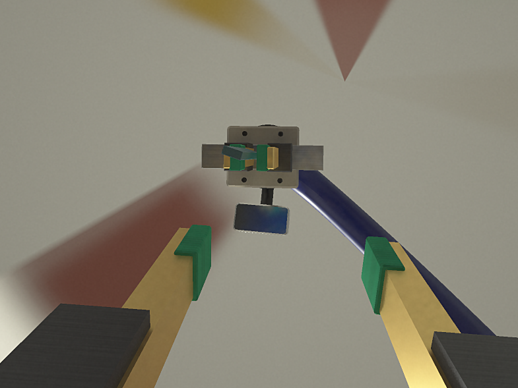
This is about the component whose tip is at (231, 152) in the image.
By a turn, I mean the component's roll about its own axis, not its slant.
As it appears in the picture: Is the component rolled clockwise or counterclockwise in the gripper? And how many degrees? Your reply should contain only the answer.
Clockwise, 18°
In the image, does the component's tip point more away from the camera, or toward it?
Toward
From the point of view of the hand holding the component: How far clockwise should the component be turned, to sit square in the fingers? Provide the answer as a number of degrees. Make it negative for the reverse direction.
18
